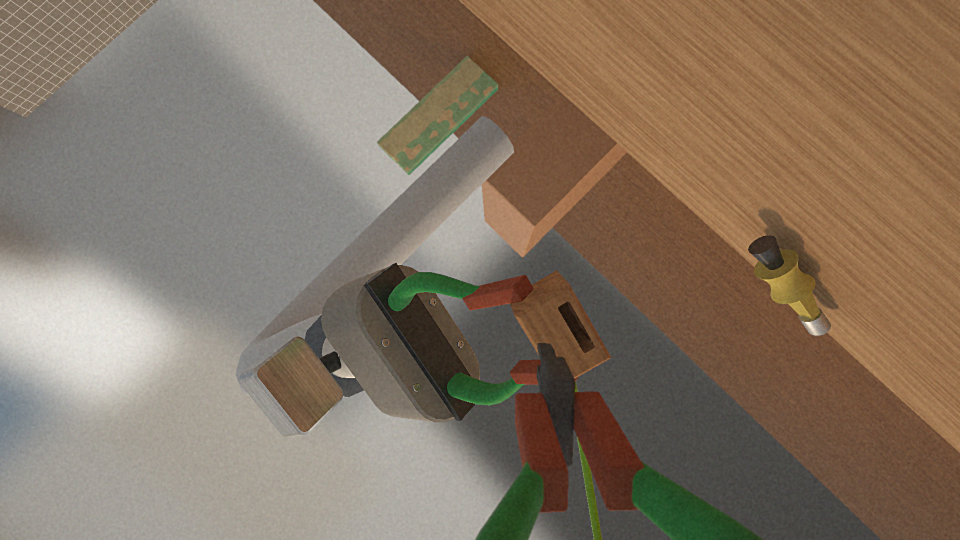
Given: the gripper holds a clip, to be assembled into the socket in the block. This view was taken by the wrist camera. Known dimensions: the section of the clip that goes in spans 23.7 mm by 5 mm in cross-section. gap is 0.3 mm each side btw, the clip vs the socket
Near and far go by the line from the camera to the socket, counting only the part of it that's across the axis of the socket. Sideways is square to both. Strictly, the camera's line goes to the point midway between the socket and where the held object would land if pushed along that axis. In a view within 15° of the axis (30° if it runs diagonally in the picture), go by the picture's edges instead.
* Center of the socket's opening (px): (576, 327)
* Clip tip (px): (543, 371)
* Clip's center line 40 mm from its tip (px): (558, 418)
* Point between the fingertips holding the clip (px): (557, 408)
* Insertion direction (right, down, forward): [-0.05, -0.22, 0.97]
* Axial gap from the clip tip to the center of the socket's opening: 25.8 mm
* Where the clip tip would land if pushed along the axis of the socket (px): (532, 344)
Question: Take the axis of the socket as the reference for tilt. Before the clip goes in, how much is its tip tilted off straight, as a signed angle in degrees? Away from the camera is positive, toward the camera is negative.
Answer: +7°
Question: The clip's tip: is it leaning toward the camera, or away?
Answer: away
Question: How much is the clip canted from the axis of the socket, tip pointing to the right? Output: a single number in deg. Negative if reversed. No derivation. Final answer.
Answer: 1
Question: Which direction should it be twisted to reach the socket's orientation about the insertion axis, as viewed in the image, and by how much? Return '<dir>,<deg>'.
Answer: counterclockwise,31
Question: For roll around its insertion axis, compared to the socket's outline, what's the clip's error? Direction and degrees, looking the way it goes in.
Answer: Clockwise 31°
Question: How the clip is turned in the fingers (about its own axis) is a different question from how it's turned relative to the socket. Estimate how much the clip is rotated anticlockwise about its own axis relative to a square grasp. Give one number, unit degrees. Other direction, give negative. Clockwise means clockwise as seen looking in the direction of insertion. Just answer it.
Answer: -1
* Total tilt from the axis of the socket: 7 degrees
